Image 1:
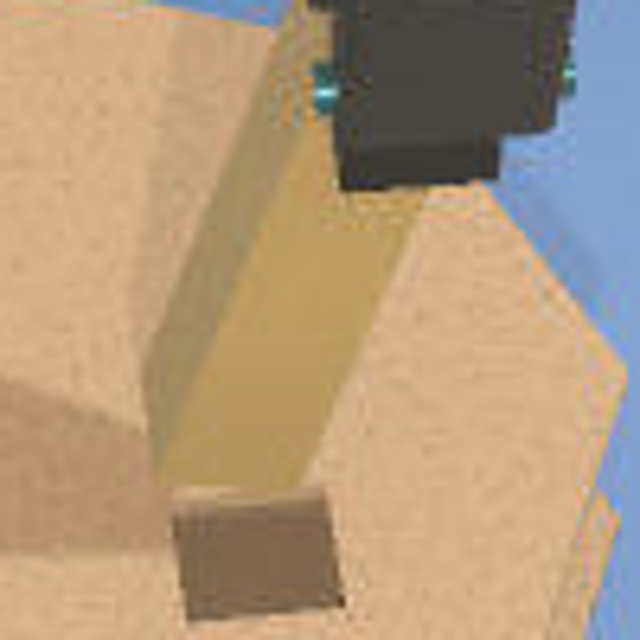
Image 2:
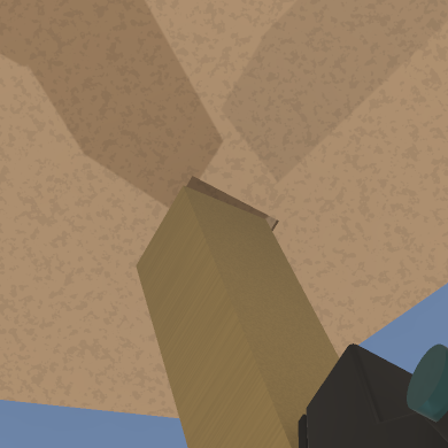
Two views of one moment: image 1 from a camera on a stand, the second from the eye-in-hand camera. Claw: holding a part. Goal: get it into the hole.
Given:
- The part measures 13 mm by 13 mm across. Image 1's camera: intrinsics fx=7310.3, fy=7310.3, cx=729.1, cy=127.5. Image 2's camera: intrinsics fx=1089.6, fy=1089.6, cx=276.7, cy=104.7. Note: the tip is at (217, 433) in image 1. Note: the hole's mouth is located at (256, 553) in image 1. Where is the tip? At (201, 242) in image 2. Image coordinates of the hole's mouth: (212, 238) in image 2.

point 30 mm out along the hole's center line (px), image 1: (256, 336)
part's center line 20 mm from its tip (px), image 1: (281, 282)
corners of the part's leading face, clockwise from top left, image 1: (139, 371), (279, 387), (296, 497), (154, 481)
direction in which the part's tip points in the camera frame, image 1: [-0.32, 0.68, 0.65]
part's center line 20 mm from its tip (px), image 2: (235, 326)
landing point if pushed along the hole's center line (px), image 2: (207, 207)
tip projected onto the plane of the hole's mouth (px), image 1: (218, 522)
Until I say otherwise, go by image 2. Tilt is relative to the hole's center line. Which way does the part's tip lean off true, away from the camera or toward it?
Toward
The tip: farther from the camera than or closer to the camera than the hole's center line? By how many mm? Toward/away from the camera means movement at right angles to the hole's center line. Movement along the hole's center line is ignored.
4.7 mm closer
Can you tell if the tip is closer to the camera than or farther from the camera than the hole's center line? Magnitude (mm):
4.7 mm closer
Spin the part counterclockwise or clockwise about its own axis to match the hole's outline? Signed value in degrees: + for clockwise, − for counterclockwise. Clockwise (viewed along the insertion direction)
-1.0
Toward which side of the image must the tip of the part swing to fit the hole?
Right
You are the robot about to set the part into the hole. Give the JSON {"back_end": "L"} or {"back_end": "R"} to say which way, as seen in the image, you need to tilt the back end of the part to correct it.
{"back_end": "L"}
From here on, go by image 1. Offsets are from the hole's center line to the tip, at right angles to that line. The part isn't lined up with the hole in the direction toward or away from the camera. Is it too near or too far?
Too far
